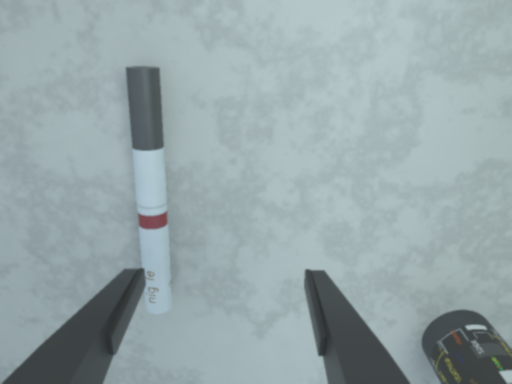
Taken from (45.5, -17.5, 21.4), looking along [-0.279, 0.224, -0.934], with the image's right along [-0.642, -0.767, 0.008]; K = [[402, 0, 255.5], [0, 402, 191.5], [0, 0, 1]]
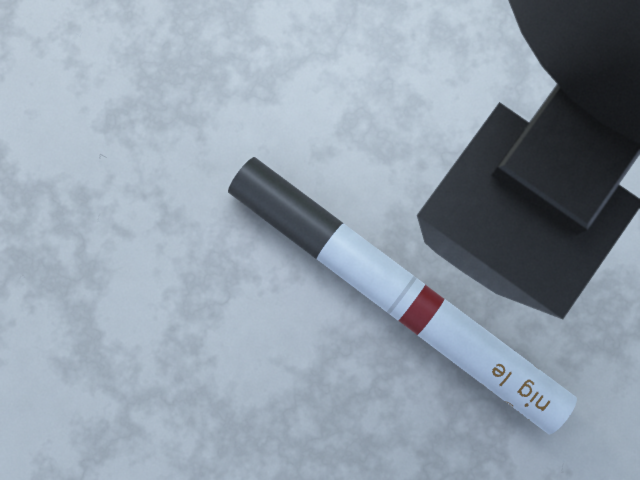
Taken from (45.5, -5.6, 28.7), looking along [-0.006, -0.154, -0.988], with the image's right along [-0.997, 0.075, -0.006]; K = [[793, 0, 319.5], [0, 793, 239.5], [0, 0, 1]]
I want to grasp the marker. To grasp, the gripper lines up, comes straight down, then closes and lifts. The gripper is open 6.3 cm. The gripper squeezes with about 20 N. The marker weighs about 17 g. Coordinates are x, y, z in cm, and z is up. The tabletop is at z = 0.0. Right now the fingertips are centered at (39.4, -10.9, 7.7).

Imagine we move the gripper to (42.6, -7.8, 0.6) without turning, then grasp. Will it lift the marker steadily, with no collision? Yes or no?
Yes

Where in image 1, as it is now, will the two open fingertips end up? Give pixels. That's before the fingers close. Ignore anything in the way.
(96, 200) and (210, 201)

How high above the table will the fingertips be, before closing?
0.6 cm

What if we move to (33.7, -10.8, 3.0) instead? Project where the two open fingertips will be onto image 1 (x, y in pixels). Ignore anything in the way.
(240, 299) and (356, 300)

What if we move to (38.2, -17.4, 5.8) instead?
(288, 184) and (440, 185)
